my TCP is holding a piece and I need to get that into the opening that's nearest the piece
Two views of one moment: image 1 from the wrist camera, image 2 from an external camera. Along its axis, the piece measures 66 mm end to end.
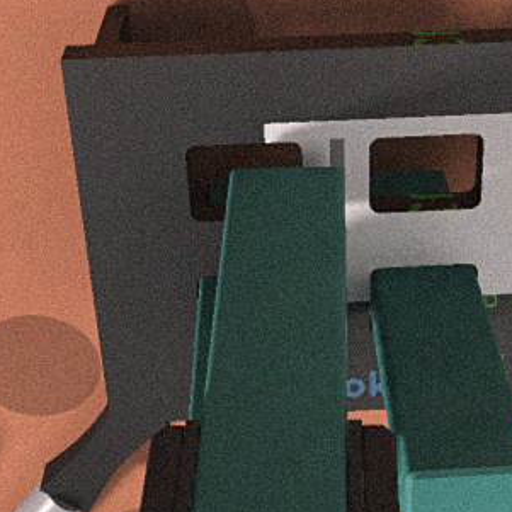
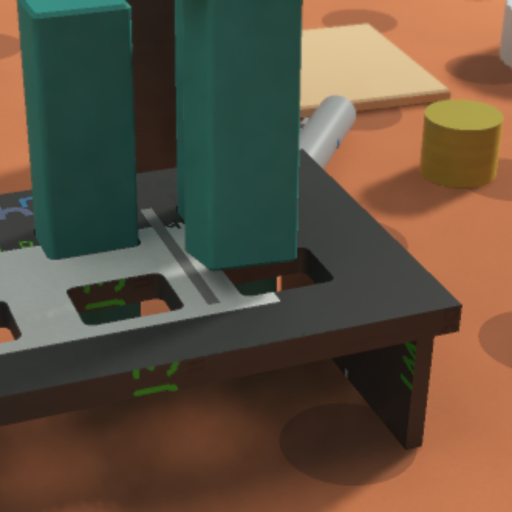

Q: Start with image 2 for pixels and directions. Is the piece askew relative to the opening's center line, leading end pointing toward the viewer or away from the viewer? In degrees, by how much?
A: Toward, 11°
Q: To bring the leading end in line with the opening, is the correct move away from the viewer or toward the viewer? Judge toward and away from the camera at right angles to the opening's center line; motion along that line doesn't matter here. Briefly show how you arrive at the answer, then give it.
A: Image 2: leading end at (240, 257), opening at (275, 271)
Image 1: leading end at (288, 196), opening at (245, 182)
Let g be the gap along the axis, d the offset away from image 2's camera, and s the offset to the right in image 2
s ≈ -5.4 mm
In image 2 it looks 1.9 mm out along the axis: 0.87 g + 0.49 d + 0.01 s = 1.9
In image 1 it looks 1.8 mm out along the axis: 0.5 g + 0.82 d - 0.28 s = 1.8
Solving: g = 3.1 mm, d = -1.6 mm
=> Away
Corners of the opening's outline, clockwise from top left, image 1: (184, 146), (301, 141), (304, 217), (191, 222)
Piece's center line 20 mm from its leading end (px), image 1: (283, 311)
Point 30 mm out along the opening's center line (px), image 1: (243, 322)
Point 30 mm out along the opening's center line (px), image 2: (281, 83)
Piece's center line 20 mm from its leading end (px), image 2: (241, 124)
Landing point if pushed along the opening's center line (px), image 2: (240, 275)
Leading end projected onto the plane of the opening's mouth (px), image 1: (288, 184)
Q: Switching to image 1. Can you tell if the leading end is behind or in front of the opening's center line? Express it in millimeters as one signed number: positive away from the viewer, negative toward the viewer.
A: 0.4
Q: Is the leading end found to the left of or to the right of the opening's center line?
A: Right
